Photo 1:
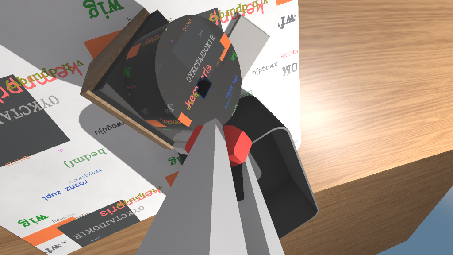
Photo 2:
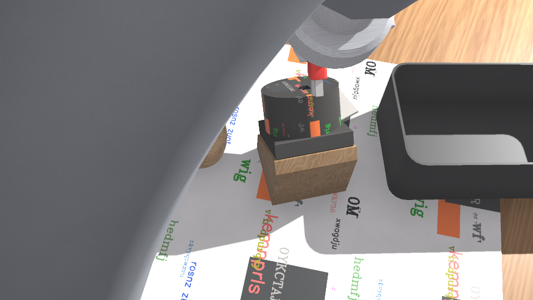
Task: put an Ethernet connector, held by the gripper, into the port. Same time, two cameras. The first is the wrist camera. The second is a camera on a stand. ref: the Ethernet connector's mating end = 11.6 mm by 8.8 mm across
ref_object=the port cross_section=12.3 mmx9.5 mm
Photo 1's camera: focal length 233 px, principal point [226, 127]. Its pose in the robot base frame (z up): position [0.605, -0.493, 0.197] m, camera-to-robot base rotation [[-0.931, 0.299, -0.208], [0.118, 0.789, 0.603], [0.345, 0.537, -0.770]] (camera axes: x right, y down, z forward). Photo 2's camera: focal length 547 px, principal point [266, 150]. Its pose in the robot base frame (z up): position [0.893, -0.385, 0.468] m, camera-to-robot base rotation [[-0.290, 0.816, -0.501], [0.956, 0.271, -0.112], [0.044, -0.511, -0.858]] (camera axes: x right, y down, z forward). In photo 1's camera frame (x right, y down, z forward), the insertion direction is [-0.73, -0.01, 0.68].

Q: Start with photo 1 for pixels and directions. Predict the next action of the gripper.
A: Swing the Ethernet connector's tail end 3° to the near side, pivoting on its tip. Twist it 5° counterclockwise, as seen from its tail end. Move the Ethernet connector 33 mm toward the top of the picture and 24 mm to the far side. Then guide it straight in.
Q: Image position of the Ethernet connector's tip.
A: [180, 141]
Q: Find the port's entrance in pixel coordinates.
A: [204, 87]
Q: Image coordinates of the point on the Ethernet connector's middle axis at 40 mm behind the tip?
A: [234, 146]
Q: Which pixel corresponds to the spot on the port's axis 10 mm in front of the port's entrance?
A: [215, 85]
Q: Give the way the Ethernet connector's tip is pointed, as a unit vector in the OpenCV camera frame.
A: [-0.76, -0.01, 0.65]
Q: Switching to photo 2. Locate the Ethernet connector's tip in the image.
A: [318, 94]
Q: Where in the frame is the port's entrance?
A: [305, 87]
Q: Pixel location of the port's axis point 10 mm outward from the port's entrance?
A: [304, 77]
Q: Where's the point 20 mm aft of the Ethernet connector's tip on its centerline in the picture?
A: [317, 72]
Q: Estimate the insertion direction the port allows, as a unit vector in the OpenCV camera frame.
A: [0.11, 0.92, 0.37]
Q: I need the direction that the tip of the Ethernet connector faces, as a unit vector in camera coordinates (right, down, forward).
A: [0.08, 0.94, 0.34]
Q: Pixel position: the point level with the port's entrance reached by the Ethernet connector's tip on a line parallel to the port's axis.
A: [318, 98]
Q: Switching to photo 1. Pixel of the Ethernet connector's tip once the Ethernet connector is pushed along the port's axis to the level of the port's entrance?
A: [177, 141]
